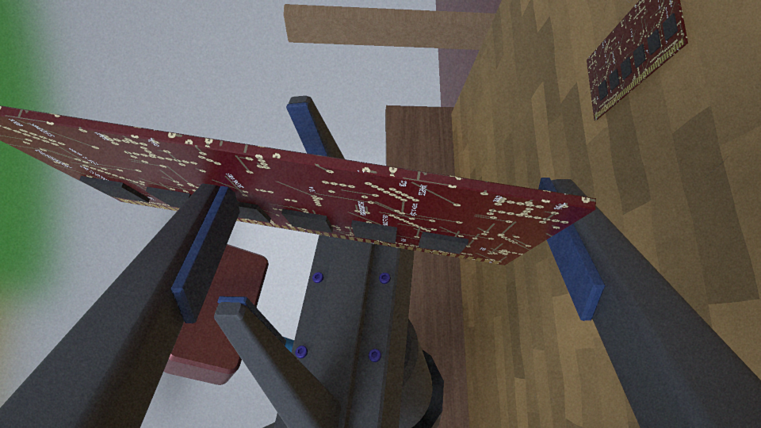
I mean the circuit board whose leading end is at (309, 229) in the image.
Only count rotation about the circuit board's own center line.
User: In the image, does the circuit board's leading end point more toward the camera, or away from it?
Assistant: Away
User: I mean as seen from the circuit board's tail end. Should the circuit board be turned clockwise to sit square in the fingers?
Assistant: No
